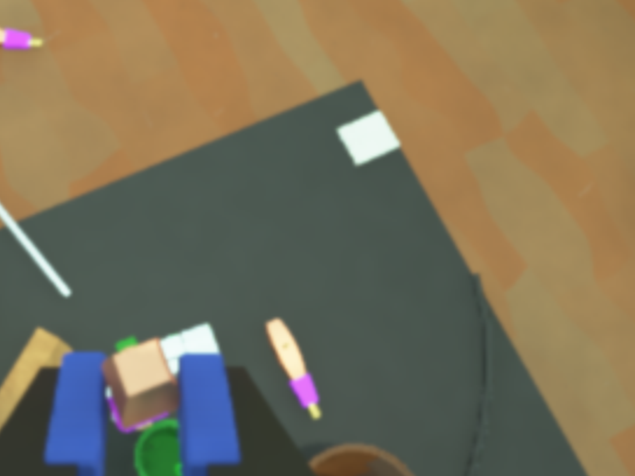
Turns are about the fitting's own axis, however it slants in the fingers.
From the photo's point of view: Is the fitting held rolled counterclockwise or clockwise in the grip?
Counterclockwise

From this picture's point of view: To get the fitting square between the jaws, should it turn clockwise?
Yes

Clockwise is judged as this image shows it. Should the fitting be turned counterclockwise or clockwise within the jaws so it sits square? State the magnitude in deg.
Clockwise, 21°

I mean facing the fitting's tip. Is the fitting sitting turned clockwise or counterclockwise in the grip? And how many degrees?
Clockwise, 21°
